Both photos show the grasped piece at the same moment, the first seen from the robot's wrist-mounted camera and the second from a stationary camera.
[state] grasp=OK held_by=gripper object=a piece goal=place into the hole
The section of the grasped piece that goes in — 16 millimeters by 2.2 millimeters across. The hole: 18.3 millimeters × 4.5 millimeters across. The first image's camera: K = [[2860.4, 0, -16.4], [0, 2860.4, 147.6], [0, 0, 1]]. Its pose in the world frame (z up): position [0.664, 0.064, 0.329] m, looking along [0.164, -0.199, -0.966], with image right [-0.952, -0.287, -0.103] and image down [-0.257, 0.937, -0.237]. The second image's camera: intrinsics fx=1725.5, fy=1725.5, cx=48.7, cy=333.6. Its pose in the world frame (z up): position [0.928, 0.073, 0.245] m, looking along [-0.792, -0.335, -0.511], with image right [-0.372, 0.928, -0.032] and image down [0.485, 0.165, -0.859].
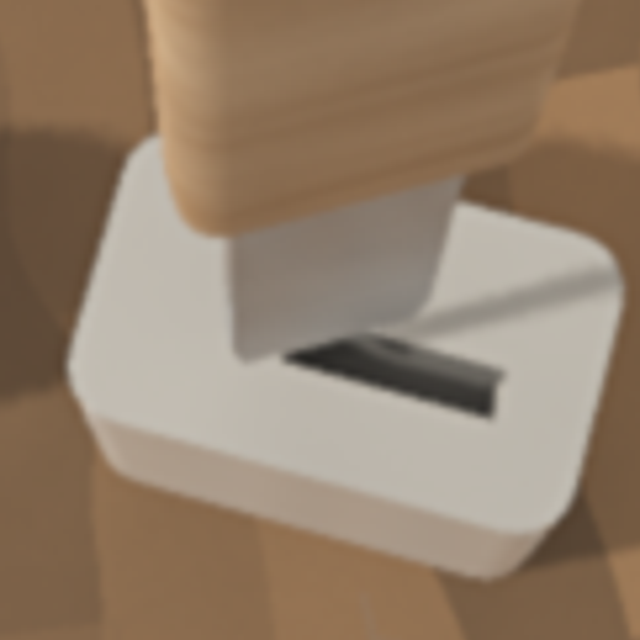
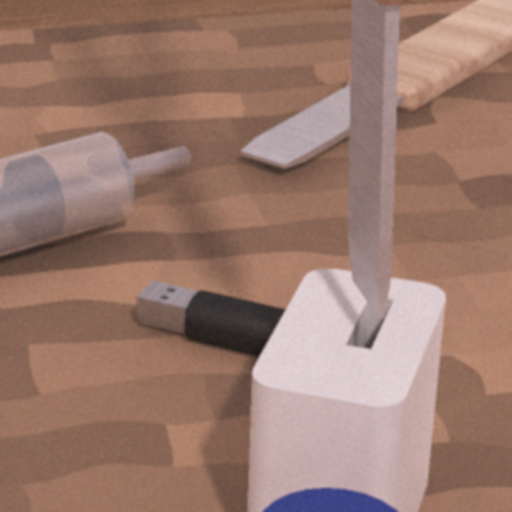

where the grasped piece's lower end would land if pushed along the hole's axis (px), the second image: [365, 338]
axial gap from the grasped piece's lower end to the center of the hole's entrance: 8 mm
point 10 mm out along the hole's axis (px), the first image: [397, 345]
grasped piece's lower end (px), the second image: [368, 298]
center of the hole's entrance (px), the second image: [370, 321]
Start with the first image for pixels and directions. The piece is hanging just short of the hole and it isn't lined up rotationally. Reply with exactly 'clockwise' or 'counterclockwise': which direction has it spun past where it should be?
counterclockwise
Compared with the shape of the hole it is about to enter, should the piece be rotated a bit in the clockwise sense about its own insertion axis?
Yes
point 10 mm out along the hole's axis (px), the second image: [374, 271]
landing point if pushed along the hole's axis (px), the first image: [323, 352]
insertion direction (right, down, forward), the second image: [0.03, 0.86, 0.51]
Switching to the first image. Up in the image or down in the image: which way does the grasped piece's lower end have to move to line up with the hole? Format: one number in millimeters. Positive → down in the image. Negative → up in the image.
1
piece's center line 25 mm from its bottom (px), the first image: [333, 262]
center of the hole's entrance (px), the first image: [393, 366]
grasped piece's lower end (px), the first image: [324, 335]
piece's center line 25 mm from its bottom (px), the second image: [371, 163]
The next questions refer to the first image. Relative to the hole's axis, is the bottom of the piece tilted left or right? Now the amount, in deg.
1° left
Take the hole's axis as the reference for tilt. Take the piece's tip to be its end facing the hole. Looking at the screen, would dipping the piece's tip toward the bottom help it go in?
No
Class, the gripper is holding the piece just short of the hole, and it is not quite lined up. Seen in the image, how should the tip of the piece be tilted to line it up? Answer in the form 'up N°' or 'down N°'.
up 2°
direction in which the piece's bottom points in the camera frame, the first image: [0.09, 0.28, 0.96]
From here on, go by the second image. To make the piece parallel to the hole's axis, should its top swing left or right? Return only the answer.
right
